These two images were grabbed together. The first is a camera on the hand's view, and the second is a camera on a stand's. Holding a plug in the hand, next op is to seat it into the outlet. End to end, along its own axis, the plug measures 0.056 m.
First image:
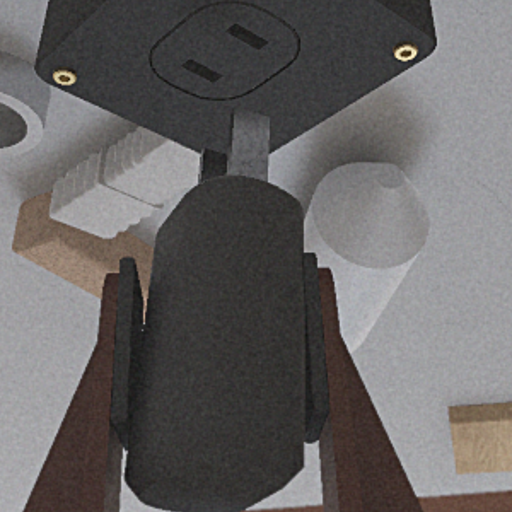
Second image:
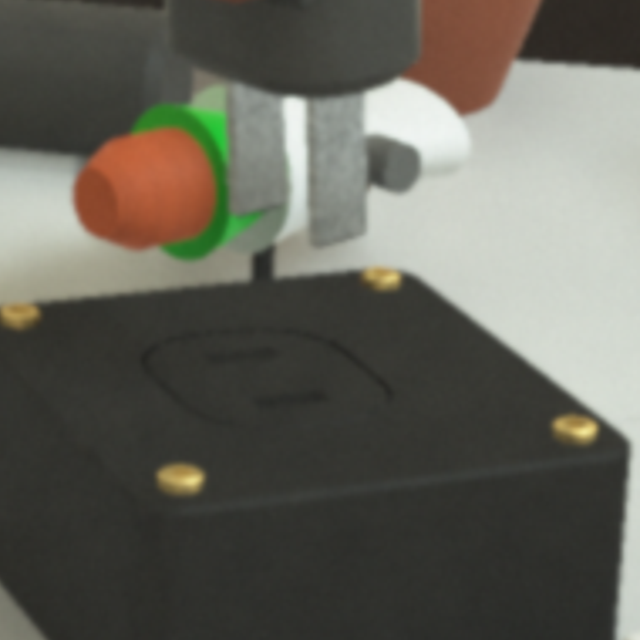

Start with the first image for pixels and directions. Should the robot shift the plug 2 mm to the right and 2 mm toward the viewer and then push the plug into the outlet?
Not yet. That move goes the wrong way. Tilt the plug's back end 3° away from the viewer, pivoting on its leading end. Turn it 15° clockwise, as seen from its back end. Shift the plug 2 mm to the left and 2 mm toward the viewer. Then guide it straight in.

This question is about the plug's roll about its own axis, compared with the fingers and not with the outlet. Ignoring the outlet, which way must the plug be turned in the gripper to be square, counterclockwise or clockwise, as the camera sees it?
It must be turned counterclockwise in the gripper.

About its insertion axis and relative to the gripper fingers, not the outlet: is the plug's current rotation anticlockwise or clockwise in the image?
clockwise

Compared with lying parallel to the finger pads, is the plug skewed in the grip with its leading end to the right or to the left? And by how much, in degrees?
4° right

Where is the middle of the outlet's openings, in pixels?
(224, 54)

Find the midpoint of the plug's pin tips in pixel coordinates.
(234, 133)

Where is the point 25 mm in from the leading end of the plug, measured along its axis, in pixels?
(225, 266)

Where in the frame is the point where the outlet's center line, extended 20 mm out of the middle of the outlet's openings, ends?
(220, 148)

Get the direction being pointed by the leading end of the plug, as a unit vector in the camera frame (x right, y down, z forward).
[0.02, -0.75, 0.66]

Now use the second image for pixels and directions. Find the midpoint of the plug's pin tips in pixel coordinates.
(297, 225)

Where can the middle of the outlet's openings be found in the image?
(265, 377)

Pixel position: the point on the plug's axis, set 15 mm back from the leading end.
(293, 80)

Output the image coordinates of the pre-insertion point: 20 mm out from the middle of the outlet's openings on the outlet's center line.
(273, 187)

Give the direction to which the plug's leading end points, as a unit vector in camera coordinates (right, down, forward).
[0.02, 0.94, 0.35]

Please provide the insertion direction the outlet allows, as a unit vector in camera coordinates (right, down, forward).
[-0.05, 0.93, 0.35]

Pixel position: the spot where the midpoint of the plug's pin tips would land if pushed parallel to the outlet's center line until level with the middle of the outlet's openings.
(291, 374)

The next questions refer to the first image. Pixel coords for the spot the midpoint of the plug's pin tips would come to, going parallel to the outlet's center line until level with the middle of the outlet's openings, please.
(236, 60)

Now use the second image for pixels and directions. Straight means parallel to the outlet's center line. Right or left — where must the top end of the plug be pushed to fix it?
It must be pushed to the right.

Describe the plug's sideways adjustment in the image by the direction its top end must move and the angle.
Right, 4°
